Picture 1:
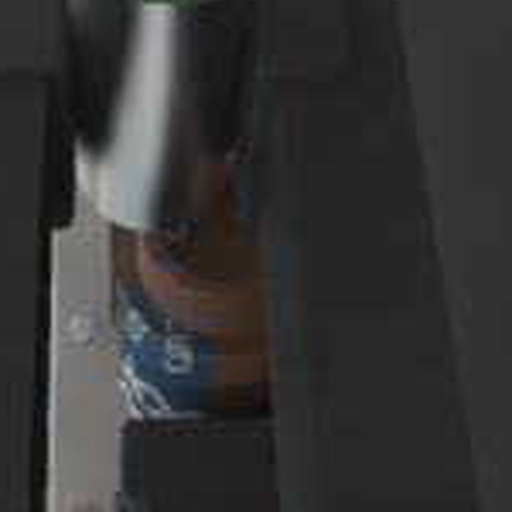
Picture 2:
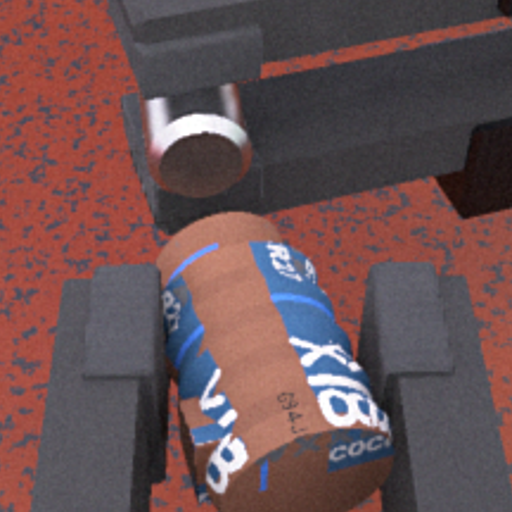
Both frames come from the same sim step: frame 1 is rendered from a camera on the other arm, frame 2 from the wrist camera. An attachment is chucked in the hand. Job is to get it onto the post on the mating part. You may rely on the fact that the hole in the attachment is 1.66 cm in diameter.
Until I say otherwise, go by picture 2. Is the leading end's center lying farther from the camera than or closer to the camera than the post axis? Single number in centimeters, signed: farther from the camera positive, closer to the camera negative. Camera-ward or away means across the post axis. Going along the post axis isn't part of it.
0.88
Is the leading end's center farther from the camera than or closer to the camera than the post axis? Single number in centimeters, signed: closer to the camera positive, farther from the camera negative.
-0.88
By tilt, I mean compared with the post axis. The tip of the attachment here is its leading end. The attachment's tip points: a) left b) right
a
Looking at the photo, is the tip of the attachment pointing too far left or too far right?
It's pointing too far left.
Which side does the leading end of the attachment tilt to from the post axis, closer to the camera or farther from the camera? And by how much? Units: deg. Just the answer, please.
closer, 1°
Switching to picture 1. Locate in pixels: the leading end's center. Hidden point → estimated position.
(226, 219)
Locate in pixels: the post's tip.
(152, 168)
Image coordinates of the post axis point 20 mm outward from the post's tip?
(148, 239)
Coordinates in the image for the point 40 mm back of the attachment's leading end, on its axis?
(210, 376)
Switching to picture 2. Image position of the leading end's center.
(218, 261)
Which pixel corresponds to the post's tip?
(201, 165)
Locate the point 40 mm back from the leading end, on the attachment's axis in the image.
(308, 481)
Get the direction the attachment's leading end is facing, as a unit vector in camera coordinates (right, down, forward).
[-0.30, -0.73, 0.61]
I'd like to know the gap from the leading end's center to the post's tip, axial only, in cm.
1.21 cm
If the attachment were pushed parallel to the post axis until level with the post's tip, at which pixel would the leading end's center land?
(208, 207)
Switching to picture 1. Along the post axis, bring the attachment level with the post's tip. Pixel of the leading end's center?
(234, 174)
